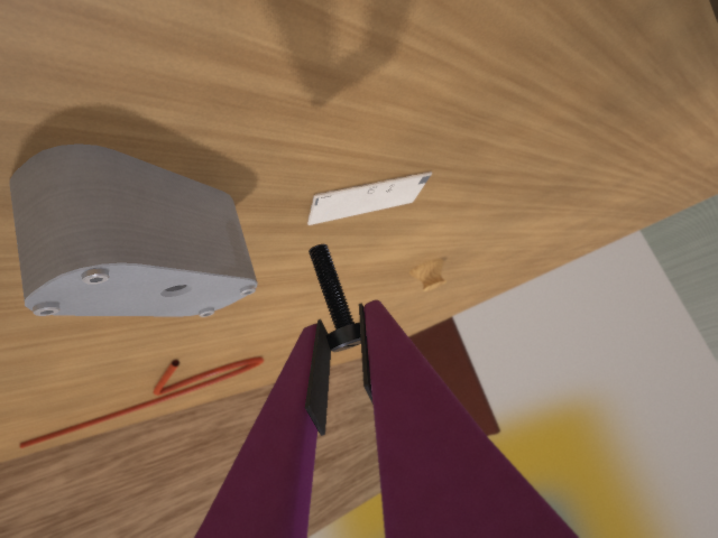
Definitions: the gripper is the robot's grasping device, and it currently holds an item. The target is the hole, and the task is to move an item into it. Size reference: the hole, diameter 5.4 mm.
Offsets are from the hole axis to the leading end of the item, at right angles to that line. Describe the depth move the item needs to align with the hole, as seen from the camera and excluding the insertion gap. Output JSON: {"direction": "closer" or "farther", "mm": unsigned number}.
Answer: {"direction": "farther", "mm": 14.2}

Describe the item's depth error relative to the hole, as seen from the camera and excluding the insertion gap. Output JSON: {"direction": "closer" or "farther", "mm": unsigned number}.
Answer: {"direction": "closer", "mm": 14.2}

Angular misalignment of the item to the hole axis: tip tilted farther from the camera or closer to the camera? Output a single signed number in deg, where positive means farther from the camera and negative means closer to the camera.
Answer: 0

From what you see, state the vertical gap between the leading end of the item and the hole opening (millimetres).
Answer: 3.9 mm

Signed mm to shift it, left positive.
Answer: 35.0 mm

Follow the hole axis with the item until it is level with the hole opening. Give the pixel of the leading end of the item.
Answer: (312, 233)

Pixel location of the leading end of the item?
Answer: (317, 248)

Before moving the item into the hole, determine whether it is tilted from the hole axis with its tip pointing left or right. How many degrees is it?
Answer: 0 degrees

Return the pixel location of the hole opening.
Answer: (176, 291)

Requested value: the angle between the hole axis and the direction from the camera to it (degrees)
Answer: 70 degrees
